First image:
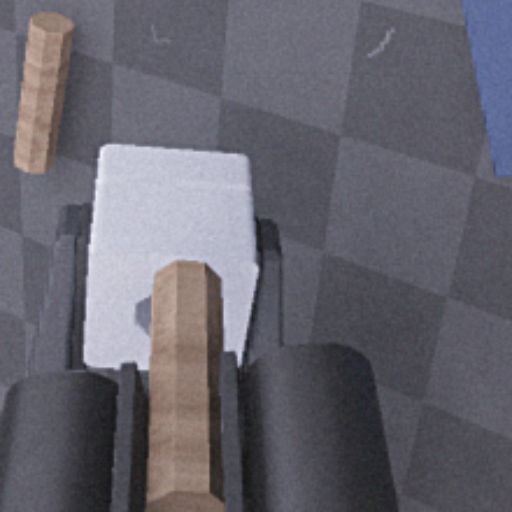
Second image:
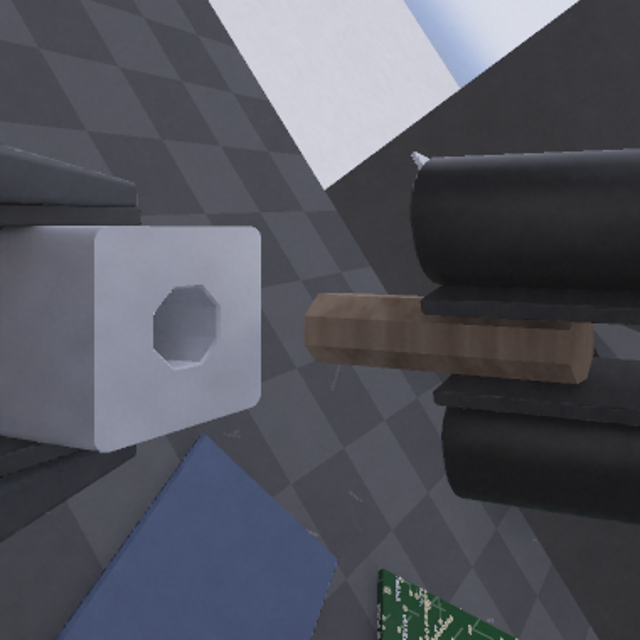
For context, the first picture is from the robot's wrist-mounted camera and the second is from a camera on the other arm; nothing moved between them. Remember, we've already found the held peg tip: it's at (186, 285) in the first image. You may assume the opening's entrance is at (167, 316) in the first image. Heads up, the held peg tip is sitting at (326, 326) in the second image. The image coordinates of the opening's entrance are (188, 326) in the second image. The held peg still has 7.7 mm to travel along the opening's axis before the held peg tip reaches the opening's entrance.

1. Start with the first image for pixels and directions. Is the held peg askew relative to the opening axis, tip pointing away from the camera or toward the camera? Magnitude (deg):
0°
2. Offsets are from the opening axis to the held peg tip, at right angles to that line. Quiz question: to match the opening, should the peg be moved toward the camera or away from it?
Away from it
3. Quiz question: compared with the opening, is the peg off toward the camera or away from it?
Toward it
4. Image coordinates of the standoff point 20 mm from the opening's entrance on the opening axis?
(165, 438)
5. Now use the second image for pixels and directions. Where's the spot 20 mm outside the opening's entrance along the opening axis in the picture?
(346, 337)
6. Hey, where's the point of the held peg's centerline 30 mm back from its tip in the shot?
(565, 341)
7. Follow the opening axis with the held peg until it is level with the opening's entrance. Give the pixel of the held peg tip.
(274, 323)
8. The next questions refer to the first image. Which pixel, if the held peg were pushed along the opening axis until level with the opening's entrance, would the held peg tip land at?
(186, 242)
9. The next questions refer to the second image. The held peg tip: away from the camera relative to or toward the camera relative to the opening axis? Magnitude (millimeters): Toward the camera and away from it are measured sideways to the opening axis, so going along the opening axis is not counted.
Away, 13 mm
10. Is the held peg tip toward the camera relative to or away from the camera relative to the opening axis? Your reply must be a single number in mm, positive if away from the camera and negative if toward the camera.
13
